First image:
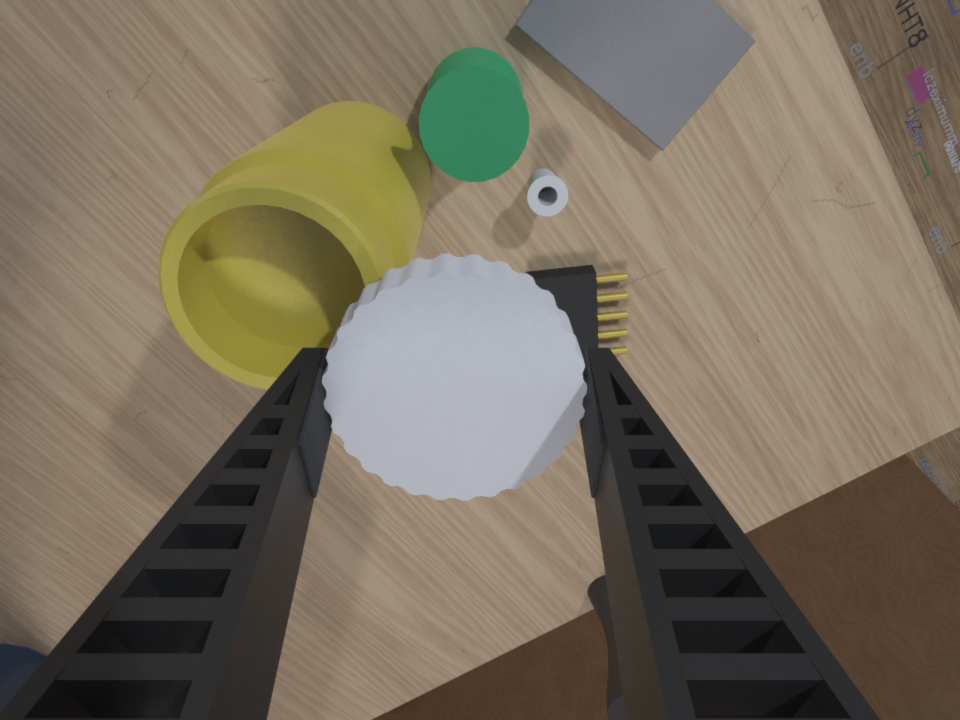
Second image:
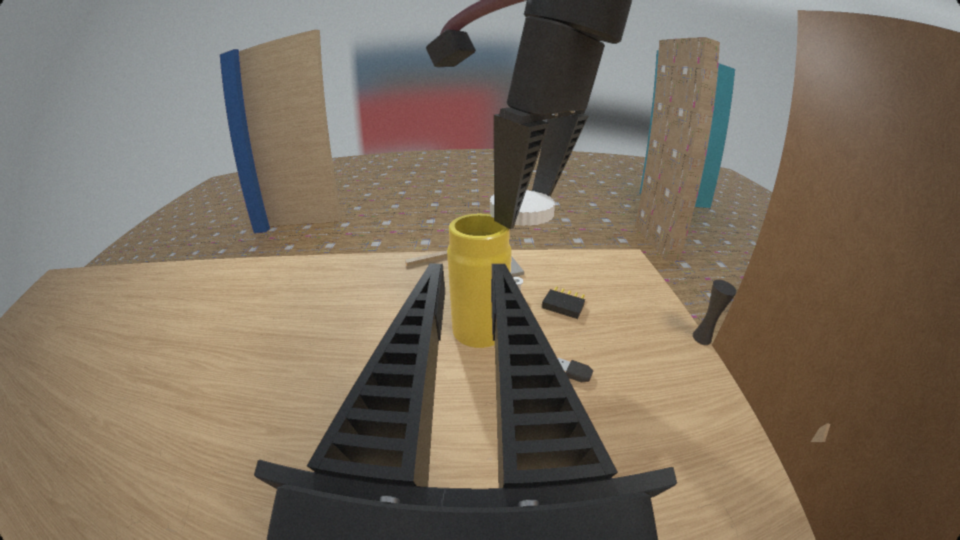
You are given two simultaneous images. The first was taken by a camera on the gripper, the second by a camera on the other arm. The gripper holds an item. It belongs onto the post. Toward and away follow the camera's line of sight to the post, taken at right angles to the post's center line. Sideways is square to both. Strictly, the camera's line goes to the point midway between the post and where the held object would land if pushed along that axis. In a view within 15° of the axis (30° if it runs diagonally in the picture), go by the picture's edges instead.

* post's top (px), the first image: (273, 297)
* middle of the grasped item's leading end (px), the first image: (456, 371)
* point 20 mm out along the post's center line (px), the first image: (243, 338)
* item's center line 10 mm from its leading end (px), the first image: (455, 394)
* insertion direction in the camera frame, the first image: [-0.01, -0.47, 0.88]
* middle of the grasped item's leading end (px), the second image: (521, 212)
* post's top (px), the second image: (479, 224)
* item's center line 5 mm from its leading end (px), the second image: (522, 207)
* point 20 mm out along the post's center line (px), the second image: (479, 201)
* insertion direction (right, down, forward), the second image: [0.00, 0.85, 0.53]
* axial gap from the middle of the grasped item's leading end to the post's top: 1.9 mm
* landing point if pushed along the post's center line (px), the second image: (521, 214)
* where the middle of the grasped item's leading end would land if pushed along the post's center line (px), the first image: (456, 367)
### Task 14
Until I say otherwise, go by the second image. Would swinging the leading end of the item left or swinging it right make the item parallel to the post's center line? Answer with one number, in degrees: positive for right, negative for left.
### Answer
0
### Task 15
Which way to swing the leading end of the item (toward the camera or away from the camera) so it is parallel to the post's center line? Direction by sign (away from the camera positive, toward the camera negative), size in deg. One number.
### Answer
1
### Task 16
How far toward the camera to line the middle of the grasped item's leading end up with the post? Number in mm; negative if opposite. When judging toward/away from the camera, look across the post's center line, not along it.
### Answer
24.3
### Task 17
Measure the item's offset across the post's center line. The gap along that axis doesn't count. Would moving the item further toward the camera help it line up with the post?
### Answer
Yes
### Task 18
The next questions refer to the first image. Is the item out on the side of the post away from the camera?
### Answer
Yes
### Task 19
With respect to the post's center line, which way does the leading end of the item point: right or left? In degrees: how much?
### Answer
0°
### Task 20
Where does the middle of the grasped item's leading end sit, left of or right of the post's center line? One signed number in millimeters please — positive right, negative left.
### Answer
42.5
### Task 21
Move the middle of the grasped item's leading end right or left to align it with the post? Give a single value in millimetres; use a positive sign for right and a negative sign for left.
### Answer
-42.5
